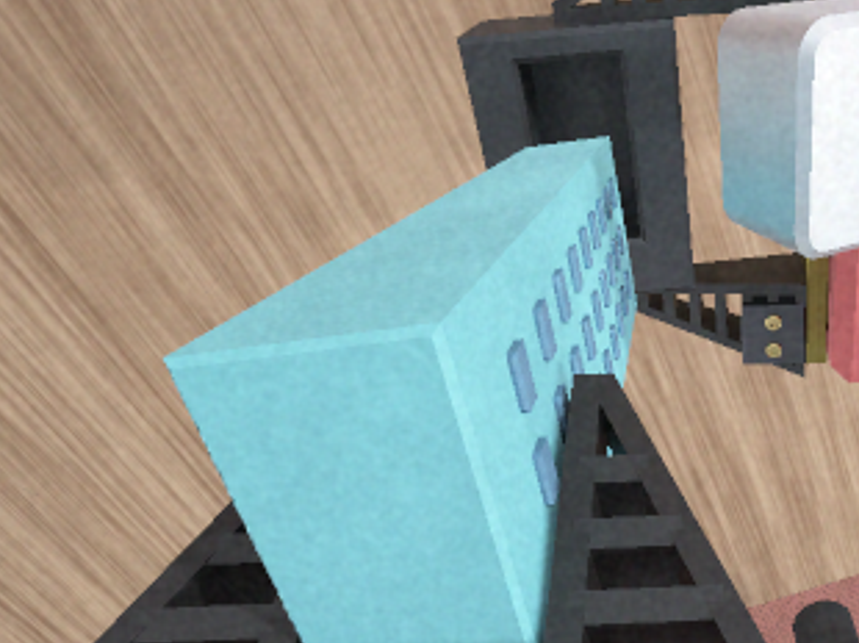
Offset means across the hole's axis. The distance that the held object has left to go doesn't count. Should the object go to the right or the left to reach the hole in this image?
The left
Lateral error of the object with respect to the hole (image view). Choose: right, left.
Right
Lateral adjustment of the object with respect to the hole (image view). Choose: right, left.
Left
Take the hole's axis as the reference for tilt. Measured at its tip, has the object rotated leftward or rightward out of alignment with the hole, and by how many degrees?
Rightward, 4.1°
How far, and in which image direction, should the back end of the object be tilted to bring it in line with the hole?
4.1° to the right
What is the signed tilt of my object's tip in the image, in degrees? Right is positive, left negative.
4.1°
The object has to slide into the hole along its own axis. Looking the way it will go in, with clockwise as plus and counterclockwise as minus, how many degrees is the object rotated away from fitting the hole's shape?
-2.8°
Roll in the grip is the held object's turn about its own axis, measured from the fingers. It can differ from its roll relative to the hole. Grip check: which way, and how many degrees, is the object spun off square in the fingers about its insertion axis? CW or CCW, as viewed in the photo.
CCW 5.1°
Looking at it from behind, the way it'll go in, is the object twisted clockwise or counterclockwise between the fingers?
counterclockwise
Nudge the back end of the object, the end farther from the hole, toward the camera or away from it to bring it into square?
Away from it
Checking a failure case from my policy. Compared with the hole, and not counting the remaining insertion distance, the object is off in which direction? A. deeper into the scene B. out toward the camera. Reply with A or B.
A
